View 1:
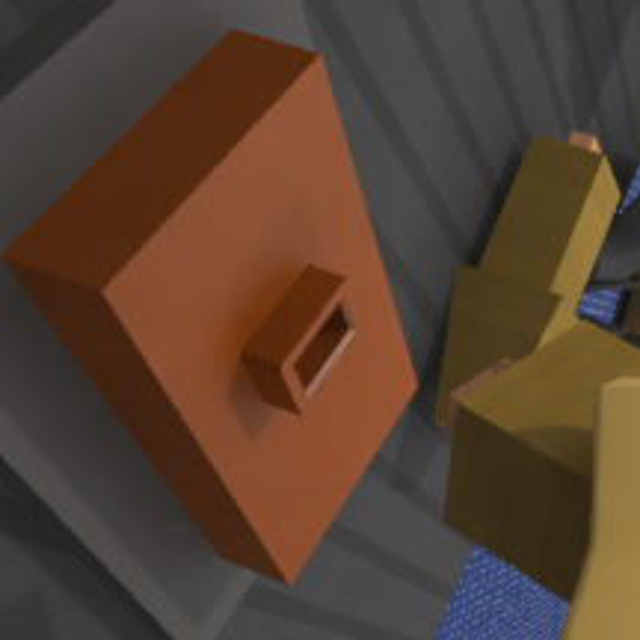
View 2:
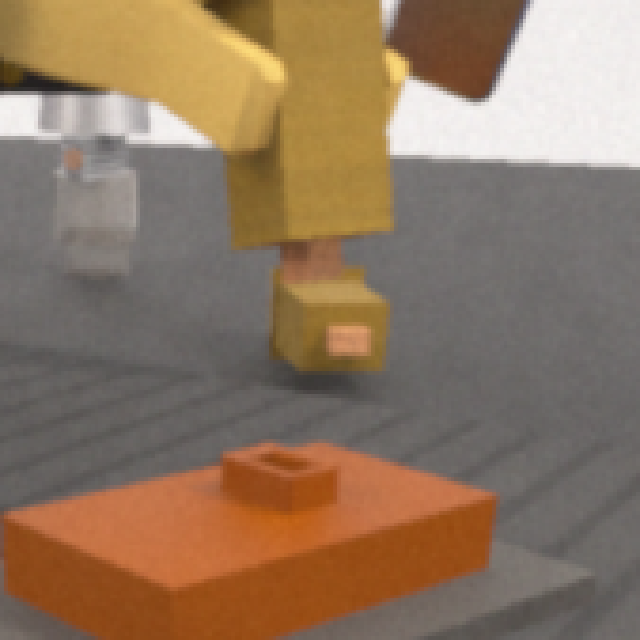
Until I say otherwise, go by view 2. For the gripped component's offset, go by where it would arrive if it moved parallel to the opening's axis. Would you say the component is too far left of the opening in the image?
No
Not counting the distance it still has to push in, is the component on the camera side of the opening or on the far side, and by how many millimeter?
On the far side, 10 mm.
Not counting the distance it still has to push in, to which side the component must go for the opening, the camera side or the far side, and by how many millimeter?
To the camera side, 10 mm.
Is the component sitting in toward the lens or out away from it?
out
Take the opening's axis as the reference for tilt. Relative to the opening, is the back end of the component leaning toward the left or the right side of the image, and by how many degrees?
Toward the left side, 8 degrees
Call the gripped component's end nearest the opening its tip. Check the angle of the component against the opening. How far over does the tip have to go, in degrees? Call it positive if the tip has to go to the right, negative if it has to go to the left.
-8°
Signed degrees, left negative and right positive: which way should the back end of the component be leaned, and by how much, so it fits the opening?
+8°
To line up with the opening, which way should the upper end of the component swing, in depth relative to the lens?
Toward the lens
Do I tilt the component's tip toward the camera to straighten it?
No.
